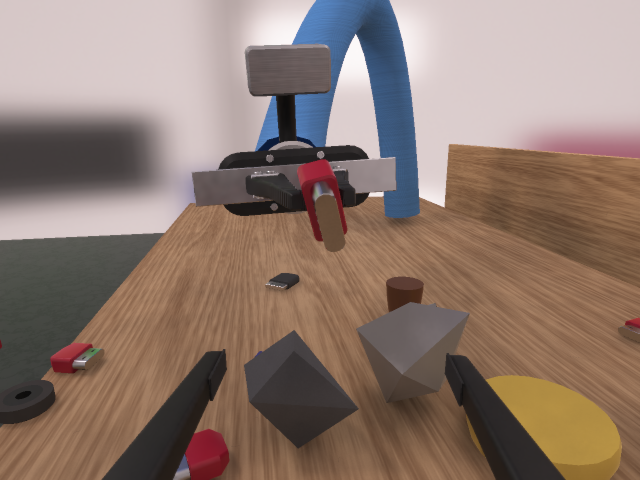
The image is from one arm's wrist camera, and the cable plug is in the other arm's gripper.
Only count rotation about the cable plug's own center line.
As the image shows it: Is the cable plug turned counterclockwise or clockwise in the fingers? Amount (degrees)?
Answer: counterclockwise, 12°

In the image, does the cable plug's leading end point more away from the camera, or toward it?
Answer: toward
